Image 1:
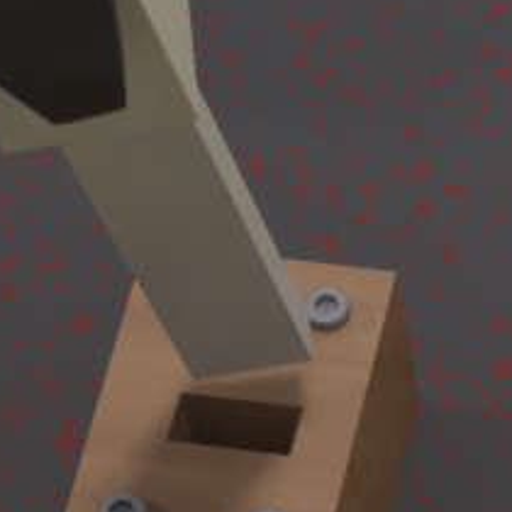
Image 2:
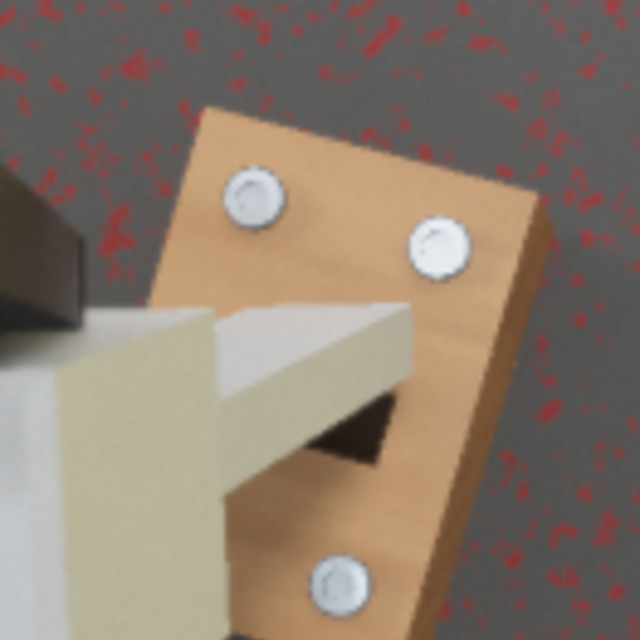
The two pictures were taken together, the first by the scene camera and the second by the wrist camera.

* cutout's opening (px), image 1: (234, 424)
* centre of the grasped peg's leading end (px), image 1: (250, 346)
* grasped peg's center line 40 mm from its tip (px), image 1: (155, 165)
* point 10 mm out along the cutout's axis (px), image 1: (220, 366)
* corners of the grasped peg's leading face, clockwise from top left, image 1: (189, 333), (307, 313), (312, 360), (193, 380)
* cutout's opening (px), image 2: (307, 408)
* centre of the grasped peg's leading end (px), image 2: (331, 339)
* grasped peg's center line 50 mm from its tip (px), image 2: (132, 439)
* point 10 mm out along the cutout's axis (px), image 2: (287, 402)
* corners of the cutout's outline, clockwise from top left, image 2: (239, 350), (398, 394), (376, 468), (218, 422)
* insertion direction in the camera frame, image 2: [0.23, -0.01, 0.97]
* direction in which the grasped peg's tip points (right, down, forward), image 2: [0.31, -0.18, 0.93]
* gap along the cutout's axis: 5.8 mm
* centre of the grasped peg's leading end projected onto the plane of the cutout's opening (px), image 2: (342, 345)
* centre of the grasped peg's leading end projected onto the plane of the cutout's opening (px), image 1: (259, 380)
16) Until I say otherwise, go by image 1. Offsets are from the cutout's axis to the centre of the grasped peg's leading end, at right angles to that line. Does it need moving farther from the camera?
No.
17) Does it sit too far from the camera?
Yes.
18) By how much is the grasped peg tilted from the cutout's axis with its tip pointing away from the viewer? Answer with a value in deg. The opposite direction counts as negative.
9.0
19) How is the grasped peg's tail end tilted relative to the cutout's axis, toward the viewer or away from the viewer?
toward
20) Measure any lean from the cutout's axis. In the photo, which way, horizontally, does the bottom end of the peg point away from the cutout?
Right
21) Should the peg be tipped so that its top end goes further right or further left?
right
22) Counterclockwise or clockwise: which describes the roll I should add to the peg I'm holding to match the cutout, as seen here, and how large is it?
Clockwise, 16.7°.
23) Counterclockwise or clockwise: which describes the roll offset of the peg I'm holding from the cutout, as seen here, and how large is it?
Counterclockwise, 16.7°.
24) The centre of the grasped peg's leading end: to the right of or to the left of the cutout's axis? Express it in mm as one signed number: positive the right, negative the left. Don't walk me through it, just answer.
3.2
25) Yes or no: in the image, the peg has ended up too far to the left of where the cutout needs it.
No
